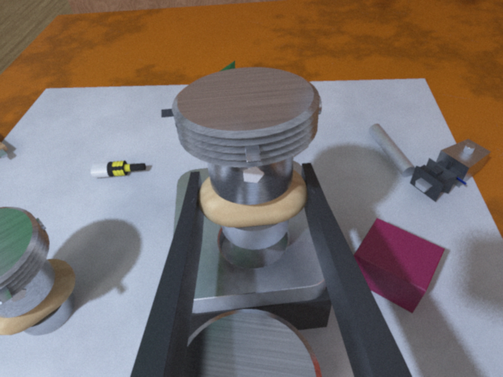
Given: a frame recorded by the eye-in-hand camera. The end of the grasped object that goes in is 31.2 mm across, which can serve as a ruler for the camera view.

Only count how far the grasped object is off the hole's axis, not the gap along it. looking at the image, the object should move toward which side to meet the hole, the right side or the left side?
the left side

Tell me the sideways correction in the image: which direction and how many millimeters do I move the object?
Left, 2 mm

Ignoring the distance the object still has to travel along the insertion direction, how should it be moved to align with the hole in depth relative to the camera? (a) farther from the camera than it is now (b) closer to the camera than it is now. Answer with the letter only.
a

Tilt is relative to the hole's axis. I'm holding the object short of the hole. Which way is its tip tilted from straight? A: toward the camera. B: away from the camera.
A

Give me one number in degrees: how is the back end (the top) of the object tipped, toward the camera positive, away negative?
-6°
